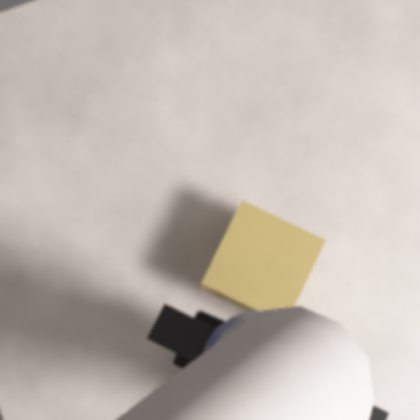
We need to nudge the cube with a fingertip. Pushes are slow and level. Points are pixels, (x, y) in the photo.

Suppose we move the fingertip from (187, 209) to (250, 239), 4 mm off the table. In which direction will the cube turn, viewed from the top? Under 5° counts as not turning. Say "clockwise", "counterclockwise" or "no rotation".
clockwise
